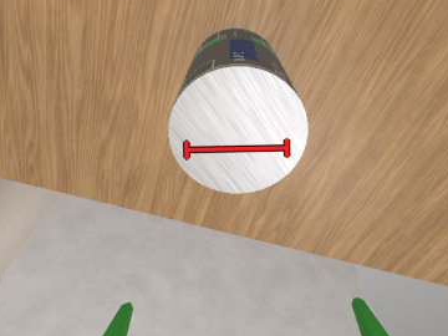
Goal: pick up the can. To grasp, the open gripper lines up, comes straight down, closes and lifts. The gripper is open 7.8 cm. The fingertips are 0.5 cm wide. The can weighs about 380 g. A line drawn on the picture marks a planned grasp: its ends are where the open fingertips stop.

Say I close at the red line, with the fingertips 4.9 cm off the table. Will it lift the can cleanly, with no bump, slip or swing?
No
